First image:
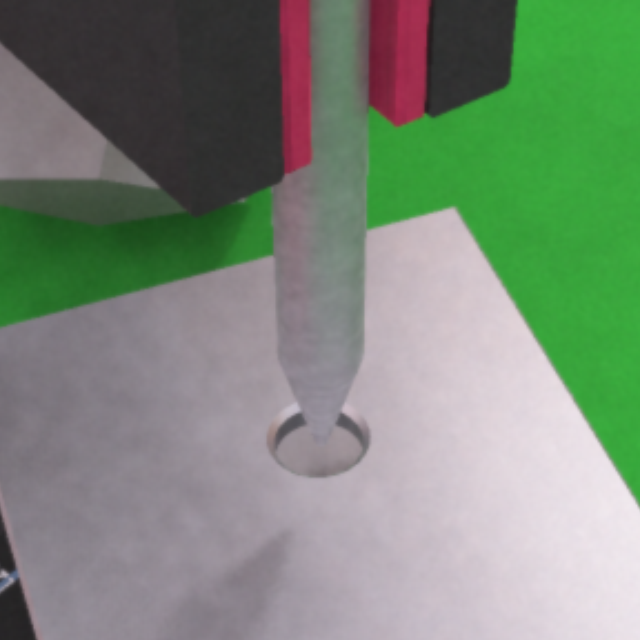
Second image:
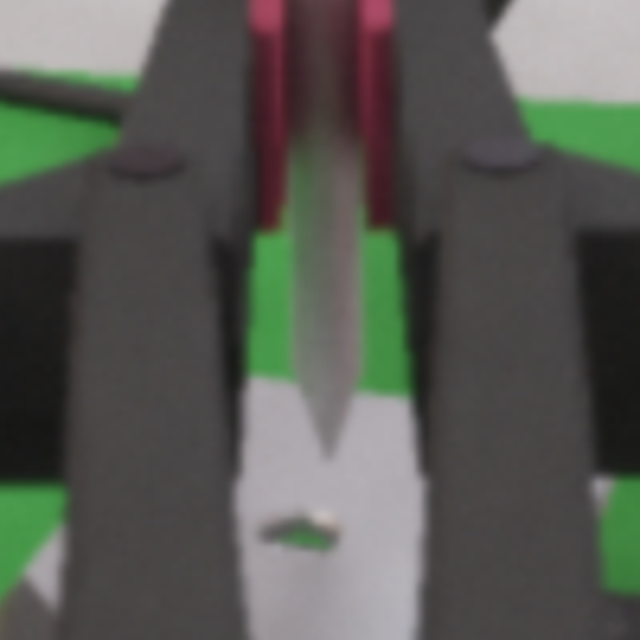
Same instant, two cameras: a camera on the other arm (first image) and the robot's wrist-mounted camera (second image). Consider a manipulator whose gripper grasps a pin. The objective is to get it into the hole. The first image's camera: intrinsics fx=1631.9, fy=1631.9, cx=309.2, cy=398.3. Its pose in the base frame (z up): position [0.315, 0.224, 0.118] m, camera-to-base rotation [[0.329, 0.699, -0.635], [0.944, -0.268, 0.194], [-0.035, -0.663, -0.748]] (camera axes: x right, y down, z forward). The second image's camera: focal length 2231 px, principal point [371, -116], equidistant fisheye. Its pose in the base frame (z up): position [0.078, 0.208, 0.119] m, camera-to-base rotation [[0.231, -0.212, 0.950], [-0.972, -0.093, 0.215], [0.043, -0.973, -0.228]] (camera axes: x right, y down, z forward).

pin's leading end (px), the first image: [321, 442]
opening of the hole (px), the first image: [318, 437]
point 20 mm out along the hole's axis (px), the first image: [309, 242]
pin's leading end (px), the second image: [329, 458]
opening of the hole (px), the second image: [299, 532]
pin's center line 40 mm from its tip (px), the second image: [321, 16]
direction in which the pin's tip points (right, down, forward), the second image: [0.01, 0.97, 0.26]
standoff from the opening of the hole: 5.0 mm
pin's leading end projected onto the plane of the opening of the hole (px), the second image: [327, 509]
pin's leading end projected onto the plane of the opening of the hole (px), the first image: [323, 486]

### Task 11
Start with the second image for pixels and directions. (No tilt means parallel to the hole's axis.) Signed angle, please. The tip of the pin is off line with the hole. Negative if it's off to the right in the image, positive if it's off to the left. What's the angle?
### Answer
-3°

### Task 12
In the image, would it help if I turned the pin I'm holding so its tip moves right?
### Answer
No

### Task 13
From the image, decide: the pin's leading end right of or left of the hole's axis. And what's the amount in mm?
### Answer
right, 2.3 mm

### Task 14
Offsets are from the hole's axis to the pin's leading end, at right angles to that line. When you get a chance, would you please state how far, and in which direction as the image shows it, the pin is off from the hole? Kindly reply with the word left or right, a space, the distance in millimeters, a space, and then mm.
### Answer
right 2.3 mm

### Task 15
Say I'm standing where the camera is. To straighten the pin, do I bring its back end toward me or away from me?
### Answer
Away

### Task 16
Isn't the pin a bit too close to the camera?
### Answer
No

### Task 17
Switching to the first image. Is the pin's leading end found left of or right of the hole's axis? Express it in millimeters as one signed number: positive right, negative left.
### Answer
0.2
